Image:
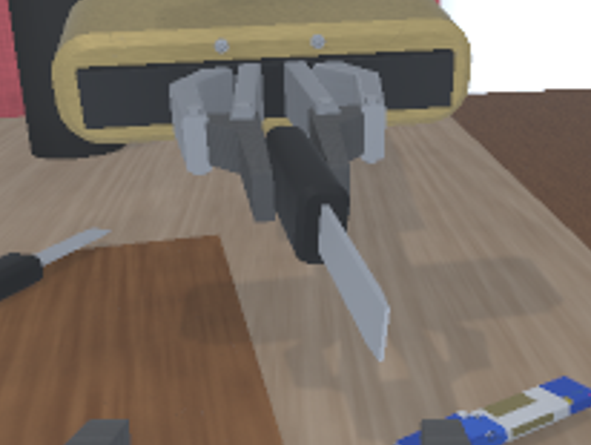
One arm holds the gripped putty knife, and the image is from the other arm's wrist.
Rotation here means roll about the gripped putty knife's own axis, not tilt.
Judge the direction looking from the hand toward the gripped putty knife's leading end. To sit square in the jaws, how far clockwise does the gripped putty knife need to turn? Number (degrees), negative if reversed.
7
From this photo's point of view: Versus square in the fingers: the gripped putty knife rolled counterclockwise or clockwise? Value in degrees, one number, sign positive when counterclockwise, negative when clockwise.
-7
